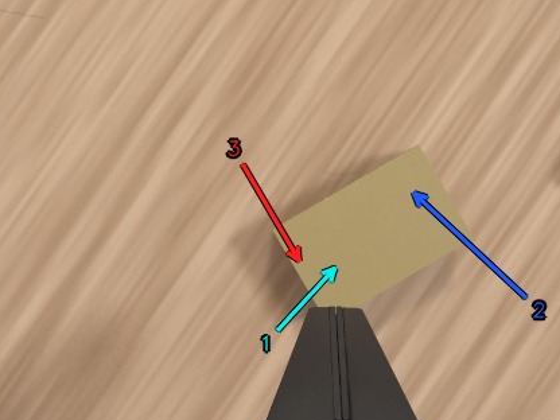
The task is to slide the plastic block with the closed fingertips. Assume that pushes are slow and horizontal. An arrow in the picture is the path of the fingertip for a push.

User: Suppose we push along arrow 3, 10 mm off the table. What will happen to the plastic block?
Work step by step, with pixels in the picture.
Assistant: The push goes from [243, 165] to [298, 259].
In the picture, it goes mostly down.
The center of mass is at [369, 232].
The push's line passes left of the center of mass.
Pushing down, left of the center of mass, turns it counterclockwise.
Answer: It slides, and turns counterclockwise by about 35° (seen from above).
